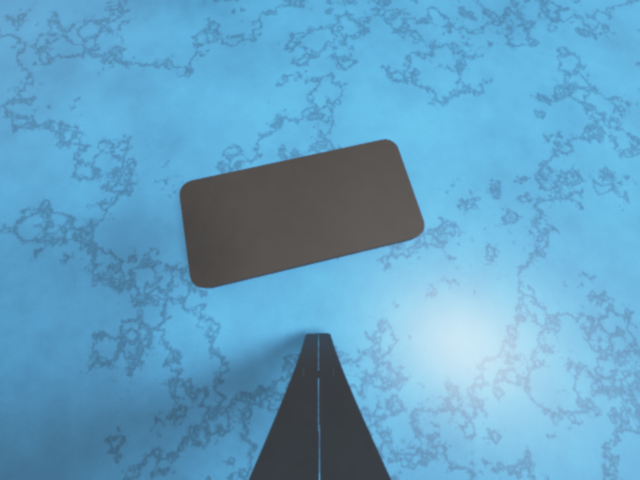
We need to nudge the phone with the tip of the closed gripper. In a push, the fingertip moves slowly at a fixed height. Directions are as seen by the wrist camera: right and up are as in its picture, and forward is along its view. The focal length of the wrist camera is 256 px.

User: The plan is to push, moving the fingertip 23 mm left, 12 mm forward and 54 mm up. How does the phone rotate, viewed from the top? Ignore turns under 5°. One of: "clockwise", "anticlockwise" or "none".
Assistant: clockwise

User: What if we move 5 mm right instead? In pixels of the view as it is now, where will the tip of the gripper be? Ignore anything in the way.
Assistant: (327, 336)

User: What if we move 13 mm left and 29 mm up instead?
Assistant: (295, 284)
